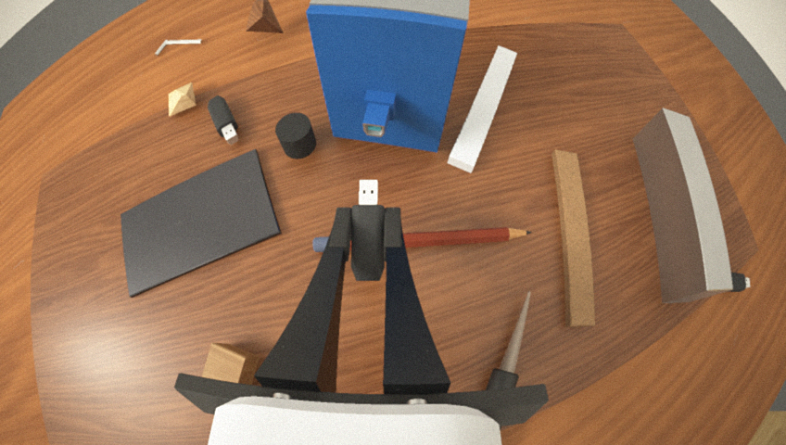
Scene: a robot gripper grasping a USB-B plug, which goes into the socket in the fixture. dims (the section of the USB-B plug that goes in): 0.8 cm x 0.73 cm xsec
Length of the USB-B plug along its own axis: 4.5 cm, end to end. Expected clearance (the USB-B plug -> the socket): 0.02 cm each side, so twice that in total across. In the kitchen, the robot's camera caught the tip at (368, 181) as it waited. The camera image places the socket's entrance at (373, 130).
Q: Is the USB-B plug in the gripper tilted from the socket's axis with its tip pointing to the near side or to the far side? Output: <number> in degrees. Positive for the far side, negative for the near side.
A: -10.7
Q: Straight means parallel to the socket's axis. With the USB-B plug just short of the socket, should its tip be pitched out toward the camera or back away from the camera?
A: Back away from the camera
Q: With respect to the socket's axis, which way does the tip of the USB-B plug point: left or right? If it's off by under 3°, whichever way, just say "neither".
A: Left
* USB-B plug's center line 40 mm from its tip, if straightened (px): (350, 264)
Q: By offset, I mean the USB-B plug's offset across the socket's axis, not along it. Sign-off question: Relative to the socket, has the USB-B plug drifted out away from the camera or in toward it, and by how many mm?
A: Out away from the camera, 2 mm
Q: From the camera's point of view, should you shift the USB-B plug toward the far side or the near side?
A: The near side
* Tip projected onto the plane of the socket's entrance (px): (380, 134)
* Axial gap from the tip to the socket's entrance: 27 mm
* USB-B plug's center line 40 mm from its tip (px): (368, 268)
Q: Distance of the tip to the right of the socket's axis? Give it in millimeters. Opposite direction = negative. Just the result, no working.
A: 4
